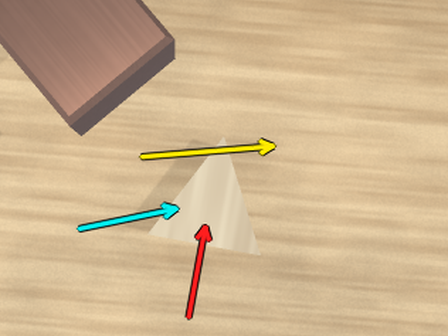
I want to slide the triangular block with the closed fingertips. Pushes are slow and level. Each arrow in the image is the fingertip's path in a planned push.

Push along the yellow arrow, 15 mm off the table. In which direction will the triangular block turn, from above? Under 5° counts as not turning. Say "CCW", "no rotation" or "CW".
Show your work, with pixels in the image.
The push goes from [142, 156] to [272, 146].
In the image, it goes mostly right.
The center of mass is at [208, 209].
The push's line passes above the center of mass.
Pushing right, above the center of mass, turns it clockwise.
Answer: CW
